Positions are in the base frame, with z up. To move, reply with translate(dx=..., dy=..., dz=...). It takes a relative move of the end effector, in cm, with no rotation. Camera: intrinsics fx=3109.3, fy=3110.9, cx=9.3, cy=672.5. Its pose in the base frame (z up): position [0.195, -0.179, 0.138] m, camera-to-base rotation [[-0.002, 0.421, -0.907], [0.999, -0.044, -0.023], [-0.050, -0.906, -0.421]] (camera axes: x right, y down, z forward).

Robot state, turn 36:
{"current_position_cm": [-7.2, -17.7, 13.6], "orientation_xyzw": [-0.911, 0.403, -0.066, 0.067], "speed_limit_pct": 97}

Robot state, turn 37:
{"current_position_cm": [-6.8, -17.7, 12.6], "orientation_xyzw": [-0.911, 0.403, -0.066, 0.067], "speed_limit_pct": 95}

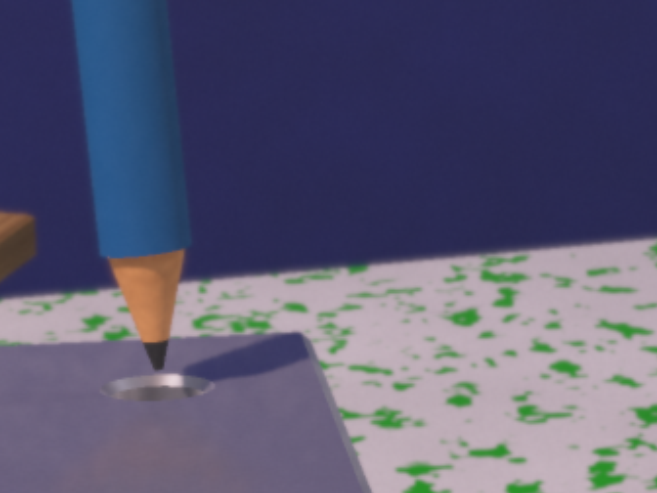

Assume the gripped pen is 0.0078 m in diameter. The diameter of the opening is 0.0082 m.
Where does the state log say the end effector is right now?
[-6.8, -17.7, 12.6]
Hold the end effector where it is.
translate(dx=0.0, dy=0.0, dz=0.0)
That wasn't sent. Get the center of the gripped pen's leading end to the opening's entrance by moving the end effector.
translate(dx=-0.1, dy=0.0, dz=-0.2)
